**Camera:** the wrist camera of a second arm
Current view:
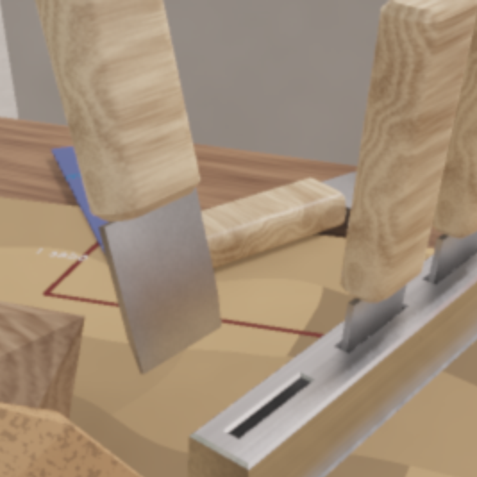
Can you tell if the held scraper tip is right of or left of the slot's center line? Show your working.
Tip at [182, 349], slot at [270, 404]
Gap along the axis ≈ 16.7 mm
Pushed straight in, it lands at [181, 410]
Its miss has a component of 89.2 px left
Scale that way ≈ 4.41 px/mm
Offset = 89.2 / 4.41 = 20.2 mm
Answer: left
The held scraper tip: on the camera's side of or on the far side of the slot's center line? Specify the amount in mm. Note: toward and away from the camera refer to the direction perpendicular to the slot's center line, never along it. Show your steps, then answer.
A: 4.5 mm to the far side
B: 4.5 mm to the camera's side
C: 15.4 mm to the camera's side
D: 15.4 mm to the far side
Tip at [182, 349], slot at [270, 404]
Gap along the axis ≈ 16.7 mm
Pushed straight in, it lands at [181, 410]
Its miss has a component of 12.3 px towards the camera
Scale that way ≈ 2.74 px/mm
Offset = 12.3 / 2.74 = 4.5 mm
Answer: B
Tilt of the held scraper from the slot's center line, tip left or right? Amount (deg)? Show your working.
Tip at [182, 349]
50 mm back along its center line: [125, 108]
If it were straight, that would be at [188, 119]
The difference has a component of 68.9 px left
At about 5.41 px/mm, that's 68.9 / 5.41 = 12.7 mm
Its back end leans asin(12.7 / 50) = 15° that way, so its tip points right
Answer: right, 15°
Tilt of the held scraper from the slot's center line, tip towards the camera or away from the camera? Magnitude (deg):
towards, 13°
